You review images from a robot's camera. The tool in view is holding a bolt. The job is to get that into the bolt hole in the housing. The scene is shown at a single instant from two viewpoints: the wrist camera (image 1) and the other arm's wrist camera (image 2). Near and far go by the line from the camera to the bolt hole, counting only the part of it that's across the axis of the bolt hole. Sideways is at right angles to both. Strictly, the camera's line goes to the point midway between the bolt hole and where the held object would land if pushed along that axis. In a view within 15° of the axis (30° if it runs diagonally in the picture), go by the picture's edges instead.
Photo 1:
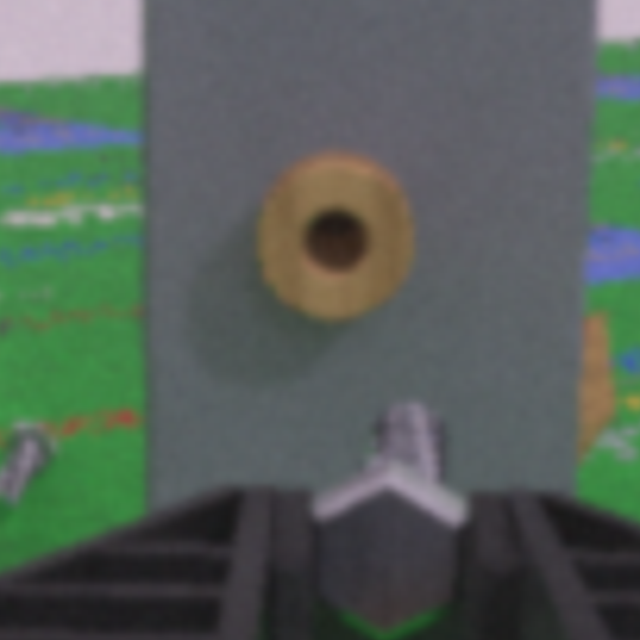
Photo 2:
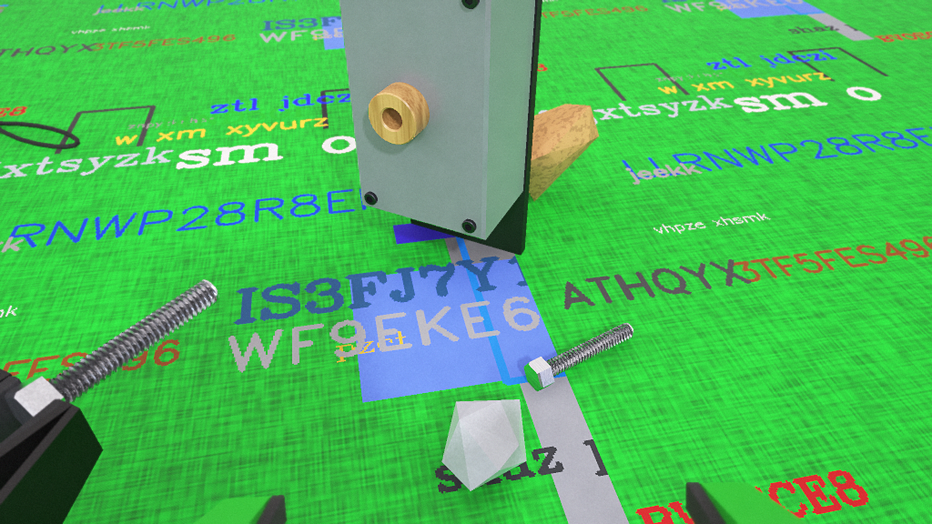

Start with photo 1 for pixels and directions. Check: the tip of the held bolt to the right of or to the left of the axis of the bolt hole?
Right

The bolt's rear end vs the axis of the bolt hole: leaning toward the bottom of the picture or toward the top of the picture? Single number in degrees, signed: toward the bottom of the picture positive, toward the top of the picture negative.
-4
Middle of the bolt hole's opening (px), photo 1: (335, 242)
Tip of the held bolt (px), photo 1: (409, 439)
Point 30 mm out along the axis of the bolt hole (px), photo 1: (335, 293)
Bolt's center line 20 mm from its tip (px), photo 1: (399, 489)
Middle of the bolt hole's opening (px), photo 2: (391, 119)
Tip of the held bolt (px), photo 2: (210, 290)
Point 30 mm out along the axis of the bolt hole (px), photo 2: (336, 163)
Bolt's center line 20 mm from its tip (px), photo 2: (133, 342)
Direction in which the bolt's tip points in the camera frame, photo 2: [0.49, -0.48, 0.72]
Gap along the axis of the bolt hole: 87.2 mm
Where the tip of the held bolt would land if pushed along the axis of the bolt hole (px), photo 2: (406, 124)
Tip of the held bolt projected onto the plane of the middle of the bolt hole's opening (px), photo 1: (385, 247)
